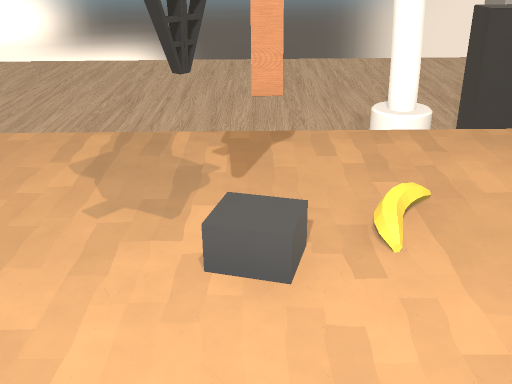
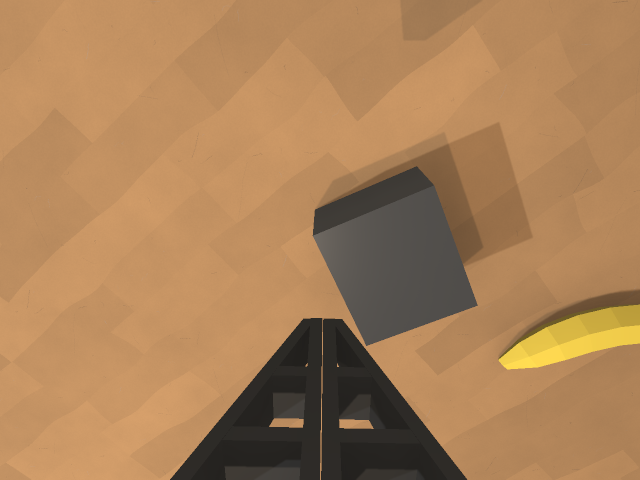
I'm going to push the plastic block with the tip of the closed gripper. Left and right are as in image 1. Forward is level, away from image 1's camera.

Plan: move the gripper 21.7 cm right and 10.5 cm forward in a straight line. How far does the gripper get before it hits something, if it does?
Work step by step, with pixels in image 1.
Path of the gripper's tip: (181, 72) to (439, 47)
Height above the table: 15.6 cm to 15.6 cm
Nothing is in the way.
Answer: All the way
